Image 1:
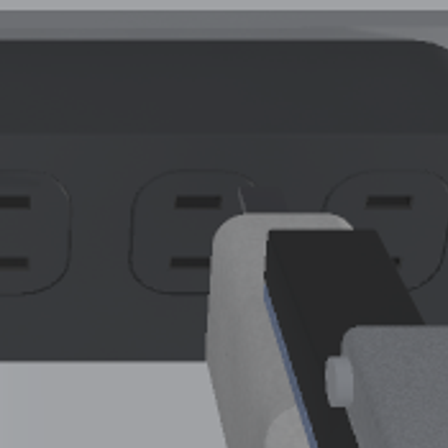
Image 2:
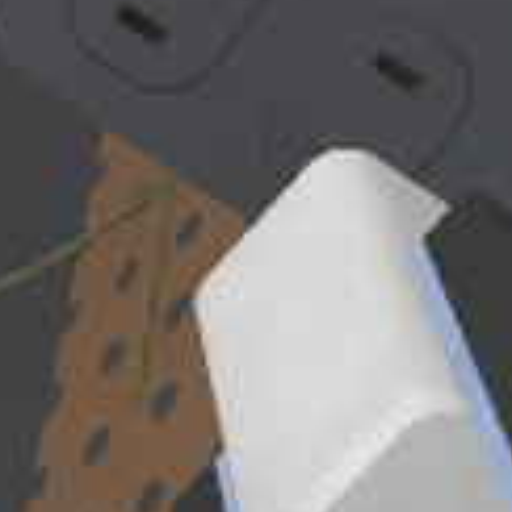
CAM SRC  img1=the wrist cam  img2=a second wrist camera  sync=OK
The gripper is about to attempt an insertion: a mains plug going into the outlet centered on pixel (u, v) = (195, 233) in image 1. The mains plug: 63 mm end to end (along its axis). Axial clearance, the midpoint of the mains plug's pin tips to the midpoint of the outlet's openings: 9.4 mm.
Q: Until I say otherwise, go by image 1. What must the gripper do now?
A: Tilt the mains plug's tail end 2 degrees left and 8 degrees to the far side, pivoting on its leading end. Shift the mains plug 9.6 mm left and 7.5 mm to the far side. Then push it straight in.
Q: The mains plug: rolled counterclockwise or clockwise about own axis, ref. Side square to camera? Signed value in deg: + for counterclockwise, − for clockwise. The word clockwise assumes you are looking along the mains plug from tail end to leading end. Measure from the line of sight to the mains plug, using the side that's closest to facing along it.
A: -19
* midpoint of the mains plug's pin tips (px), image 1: (255,225)
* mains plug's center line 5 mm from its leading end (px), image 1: (261,242)
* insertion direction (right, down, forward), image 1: [0.00, -0.50, 0.87]
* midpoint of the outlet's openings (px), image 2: (369,114)
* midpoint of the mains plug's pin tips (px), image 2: (296,174)
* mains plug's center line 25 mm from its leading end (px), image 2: (335,295)
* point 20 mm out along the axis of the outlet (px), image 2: (421,180)
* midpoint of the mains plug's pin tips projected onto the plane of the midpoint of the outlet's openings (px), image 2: (276,143)
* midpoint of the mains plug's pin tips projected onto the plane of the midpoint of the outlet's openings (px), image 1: (246,187)
